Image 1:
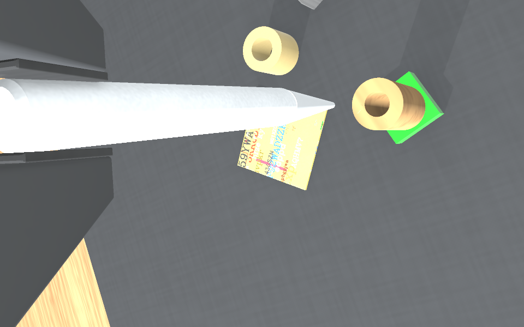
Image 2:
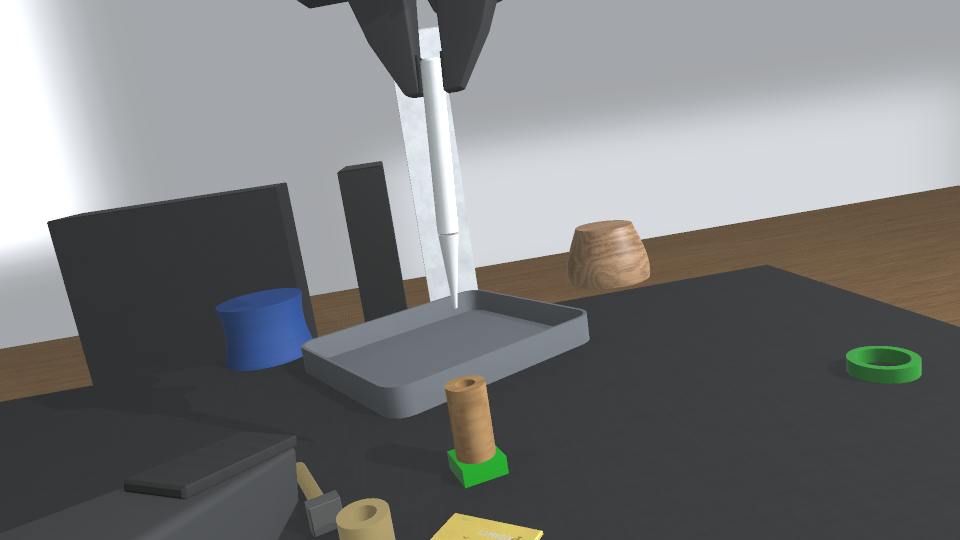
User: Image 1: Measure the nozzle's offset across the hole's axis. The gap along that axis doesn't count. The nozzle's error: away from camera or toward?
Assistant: Away from the camera.
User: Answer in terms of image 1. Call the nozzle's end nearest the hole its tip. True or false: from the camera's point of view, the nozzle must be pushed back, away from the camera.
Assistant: False
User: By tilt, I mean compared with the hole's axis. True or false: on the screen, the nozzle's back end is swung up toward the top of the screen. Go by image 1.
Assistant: False
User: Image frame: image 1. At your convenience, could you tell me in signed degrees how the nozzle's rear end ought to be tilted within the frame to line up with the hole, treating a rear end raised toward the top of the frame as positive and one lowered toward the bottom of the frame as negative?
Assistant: +3°
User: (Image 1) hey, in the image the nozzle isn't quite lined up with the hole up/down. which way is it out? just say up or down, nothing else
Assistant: down
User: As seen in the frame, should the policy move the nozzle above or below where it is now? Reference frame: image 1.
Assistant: Above
